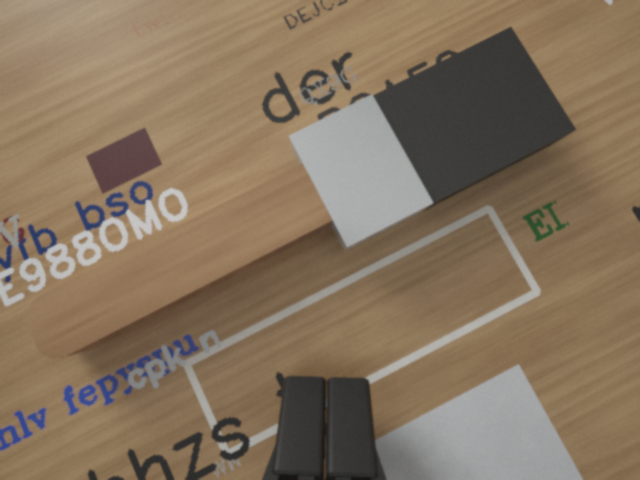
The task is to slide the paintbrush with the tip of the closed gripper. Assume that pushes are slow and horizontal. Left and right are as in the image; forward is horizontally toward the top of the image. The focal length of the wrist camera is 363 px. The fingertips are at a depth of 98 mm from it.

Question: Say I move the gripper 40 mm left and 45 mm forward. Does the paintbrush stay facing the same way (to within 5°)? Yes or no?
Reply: No

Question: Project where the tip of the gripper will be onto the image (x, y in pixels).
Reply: (185, 227)
